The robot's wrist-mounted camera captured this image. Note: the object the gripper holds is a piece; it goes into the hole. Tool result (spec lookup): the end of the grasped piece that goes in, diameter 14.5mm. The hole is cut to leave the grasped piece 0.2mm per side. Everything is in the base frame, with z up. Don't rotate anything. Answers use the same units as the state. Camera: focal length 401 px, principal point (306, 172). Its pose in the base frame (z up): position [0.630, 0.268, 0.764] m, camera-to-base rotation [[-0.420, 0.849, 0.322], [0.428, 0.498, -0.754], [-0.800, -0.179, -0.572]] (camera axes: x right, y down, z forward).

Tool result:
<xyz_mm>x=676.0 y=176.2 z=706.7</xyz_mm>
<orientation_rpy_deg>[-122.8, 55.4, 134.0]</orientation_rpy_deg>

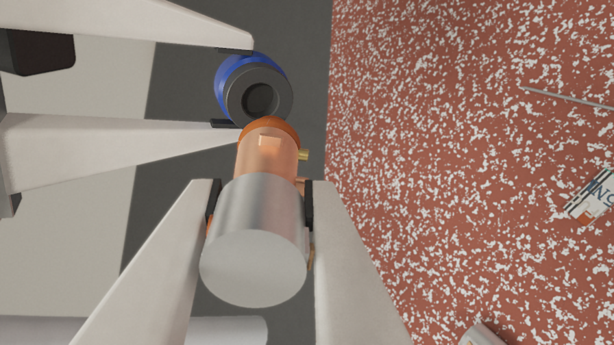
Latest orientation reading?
[-122.8, 55.4, 134.0]
